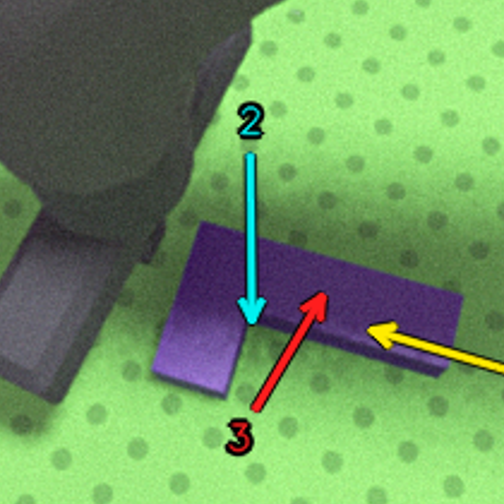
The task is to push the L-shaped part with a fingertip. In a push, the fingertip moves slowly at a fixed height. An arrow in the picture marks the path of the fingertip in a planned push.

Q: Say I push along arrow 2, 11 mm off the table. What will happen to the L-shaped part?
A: It slides, and turns counterclockwise by about 30° (seen from above).

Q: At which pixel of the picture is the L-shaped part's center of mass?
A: (292, 310)

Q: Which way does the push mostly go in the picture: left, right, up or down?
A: down

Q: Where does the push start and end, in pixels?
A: From (250, 155) to (252, 320)
